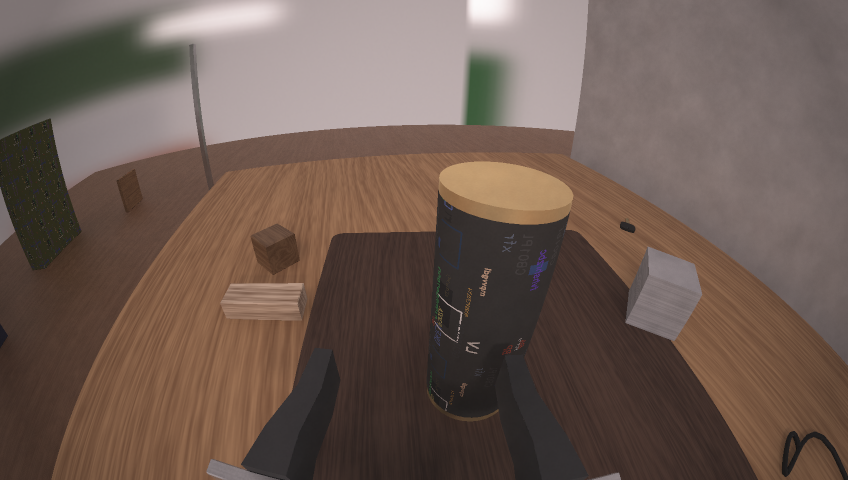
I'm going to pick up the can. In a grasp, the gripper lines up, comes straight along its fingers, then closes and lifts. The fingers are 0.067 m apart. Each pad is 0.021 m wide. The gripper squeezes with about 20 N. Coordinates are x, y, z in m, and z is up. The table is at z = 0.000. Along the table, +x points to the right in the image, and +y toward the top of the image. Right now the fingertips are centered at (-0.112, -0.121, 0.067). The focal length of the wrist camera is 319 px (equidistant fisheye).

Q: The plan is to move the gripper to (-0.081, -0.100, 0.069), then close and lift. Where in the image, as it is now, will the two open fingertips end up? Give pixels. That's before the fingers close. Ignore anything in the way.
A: (413, 330) and (554, 330)

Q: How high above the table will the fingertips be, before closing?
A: 0.069 m

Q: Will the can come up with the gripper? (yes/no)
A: no

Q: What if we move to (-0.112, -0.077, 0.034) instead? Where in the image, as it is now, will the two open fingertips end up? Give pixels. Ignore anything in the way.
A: (360, 340) and (475, 344)

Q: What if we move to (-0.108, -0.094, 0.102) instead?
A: (348, 259) and (513, 265)
